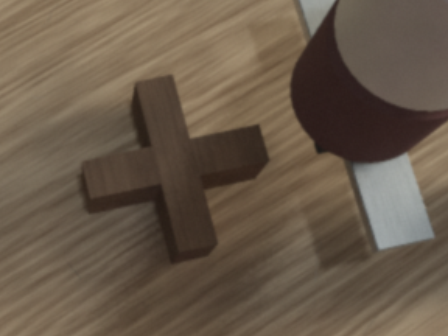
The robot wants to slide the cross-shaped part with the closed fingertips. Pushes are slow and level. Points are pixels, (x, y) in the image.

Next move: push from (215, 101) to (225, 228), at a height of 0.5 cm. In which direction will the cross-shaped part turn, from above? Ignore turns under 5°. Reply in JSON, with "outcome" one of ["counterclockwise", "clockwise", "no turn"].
{"outcome": "clockwise"}

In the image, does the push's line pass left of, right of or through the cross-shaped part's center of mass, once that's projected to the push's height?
Right of it

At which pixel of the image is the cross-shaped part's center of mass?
(171, 170)

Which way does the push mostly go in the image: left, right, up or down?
down
